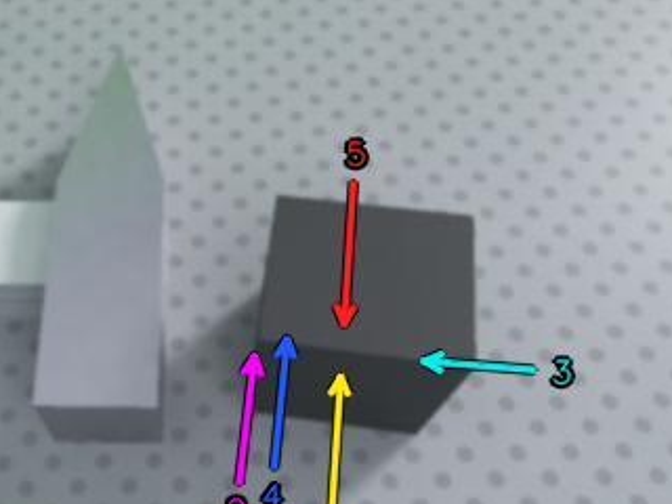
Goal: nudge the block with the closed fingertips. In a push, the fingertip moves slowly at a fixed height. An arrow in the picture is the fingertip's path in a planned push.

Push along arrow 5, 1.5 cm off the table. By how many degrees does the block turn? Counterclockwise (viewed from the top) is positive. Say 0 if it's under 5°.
0
